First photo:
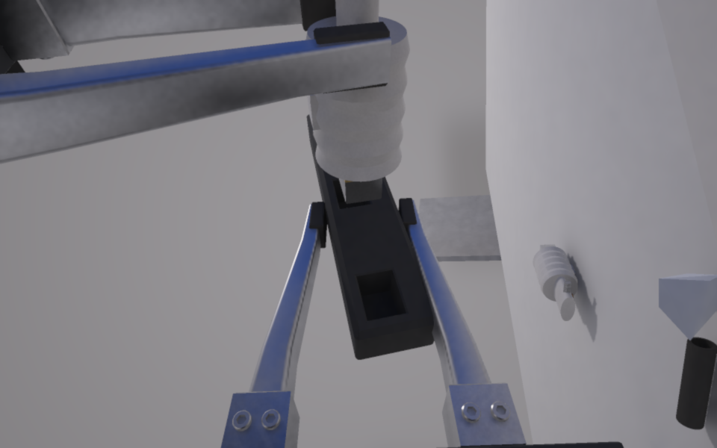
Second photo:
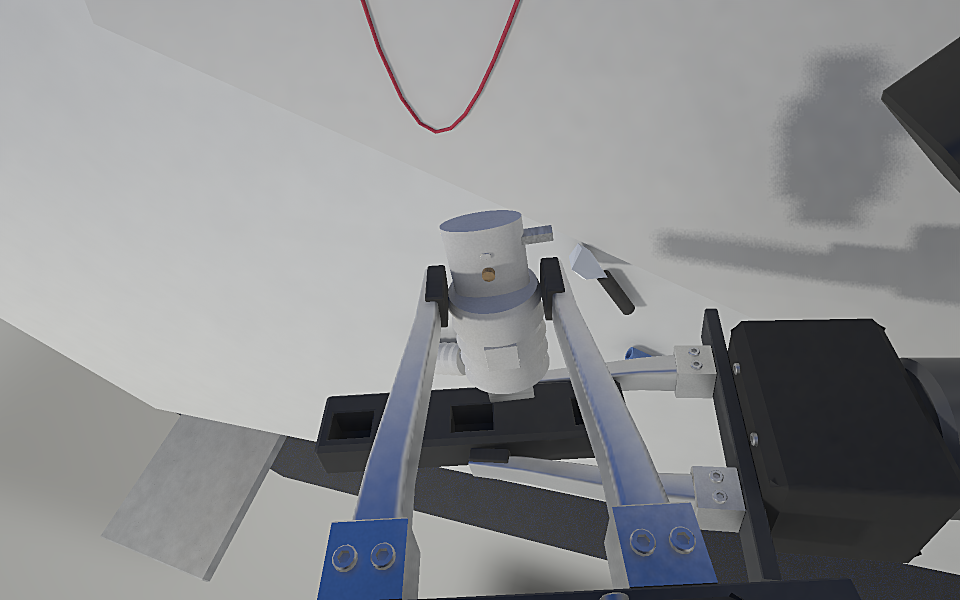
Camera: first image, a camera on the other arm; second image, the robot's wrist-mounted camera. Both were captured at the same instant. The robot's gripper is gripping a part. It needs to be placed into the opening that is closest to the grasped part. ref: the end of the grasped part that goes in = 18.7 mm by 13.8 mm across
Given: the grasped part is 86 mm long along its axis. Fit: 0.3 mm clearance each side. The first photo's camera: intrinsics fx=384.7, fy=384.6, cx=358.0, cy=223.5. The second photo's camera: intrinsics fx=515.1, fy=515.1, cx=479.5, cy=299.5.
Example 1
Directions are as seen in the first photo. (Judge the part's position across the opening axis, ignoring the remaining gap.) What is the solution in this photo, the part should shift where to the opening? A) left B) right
A
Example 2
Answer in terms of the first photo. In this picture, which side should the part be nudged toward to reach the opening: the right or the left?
It should be nudged toward the left.
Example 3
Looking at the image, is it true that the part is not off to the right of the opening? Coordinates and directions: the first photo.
No
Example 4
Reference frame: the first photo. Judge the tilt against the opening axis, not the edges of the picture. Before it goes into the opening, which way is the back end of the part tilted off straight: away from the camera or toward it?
The back end is tilted 5° away from the camera.
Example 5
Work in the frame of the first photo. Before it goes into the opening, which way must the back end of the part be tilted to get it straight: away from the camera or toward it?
The back end must be tilted 5° toward the camera.
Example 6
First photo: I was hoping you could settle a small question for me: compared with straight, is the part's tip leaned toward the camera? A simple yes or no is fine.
Yes
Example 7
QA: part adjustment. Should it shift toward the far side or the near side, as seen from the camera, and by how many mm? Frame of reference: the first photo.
Far side, 18.4 mm
